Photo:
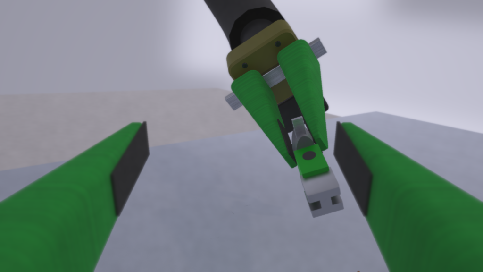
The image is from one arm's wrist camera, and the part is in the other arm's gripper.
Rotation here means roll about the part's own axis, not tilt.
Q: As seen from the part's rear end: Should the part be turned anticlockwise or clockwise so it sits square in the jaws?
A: Clockwise
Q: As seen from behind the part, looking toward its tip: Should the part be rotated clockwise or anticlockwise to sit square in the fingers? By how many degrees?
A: Clockwise, 16.7 degrees
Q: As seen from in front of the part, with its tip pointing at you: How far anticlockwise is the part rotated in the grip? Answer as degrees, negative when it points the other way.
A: -16.7
